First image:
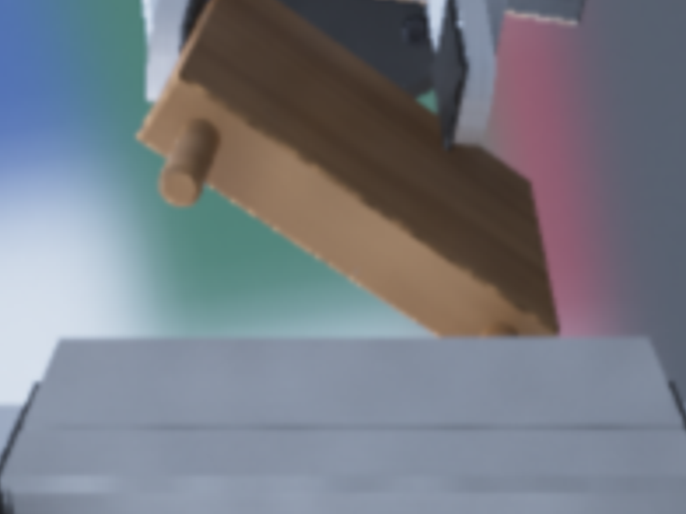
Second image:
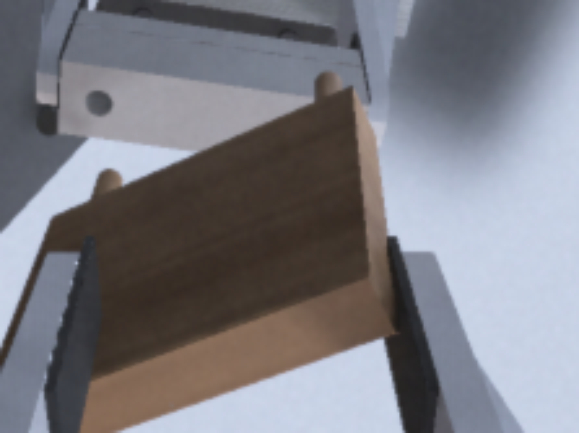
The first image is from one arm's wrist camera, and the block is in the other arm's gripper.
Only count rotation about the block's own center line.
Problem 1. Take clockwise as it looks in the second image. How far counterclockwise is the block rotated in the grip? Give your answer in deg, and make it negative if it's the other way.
27

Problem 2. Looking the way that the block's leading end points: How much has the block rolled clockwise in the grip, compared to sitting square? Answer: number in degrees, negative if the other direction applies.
-27

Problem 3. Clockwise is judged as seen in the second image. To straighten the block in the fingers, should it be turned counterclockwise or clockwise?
Clockwise

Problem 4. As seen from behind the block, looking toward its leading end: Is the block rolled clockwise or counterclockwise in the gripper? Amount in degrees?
Counterclockwise, 27°

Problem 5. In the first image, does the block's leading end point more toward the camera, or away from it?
Toward
